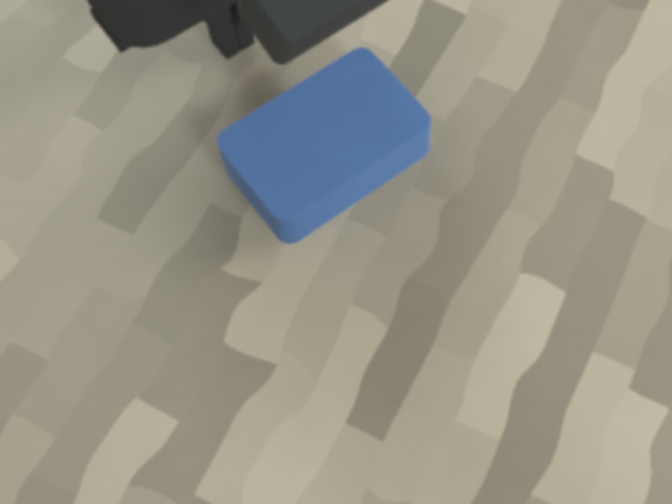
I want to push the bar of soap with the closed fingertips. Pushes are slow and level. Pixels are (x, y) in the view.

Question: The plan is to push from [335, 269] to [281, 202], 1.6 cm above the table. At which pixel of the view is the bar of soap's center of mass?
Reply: [326, 143]

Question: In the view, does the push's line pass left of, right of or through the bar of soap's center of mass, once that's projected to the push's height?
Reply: Left of it

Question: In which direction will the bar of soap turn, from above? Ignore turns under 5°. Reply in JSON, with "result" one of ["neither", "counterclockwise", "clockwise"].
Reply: {"result": "clockwise"}
